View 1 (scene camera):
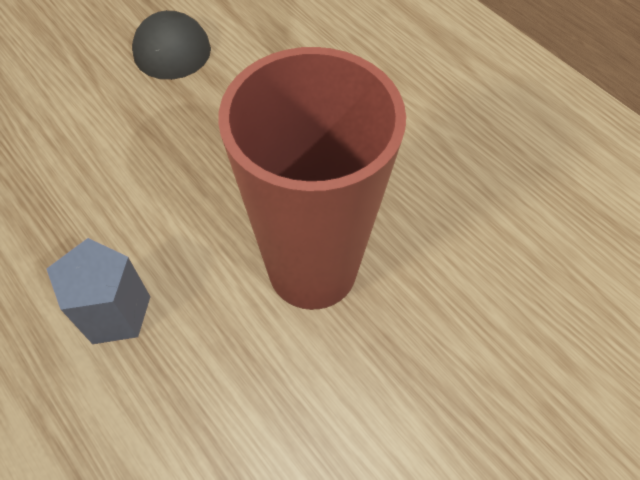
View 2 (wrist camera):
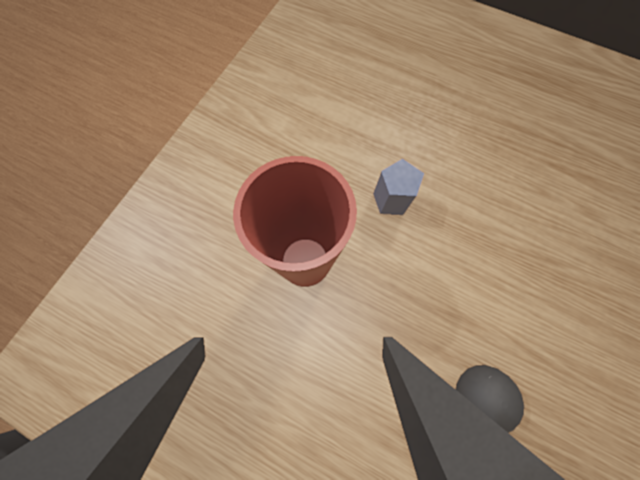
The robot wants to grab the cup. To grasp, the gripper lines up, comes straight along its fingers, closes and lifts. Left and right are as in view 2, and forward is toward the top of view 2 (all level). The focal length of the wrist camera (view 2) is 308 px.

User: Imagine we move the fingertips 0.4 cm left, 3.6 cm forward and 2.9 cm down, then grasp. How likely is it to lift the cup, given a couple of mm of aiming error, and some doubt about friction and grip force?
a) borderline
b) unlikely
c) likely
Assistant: b
